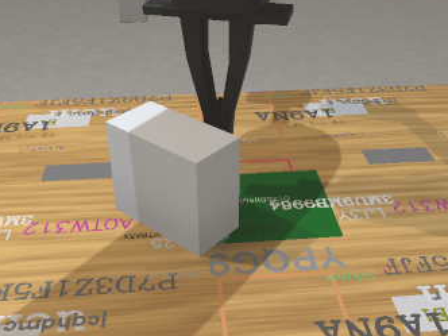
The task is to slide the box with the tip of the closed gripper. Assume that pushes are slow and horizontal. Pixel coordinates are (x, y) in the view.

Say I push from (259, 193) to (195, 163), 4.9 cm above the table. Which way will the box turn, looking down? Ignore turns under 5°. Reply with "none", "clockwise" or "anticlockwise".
none
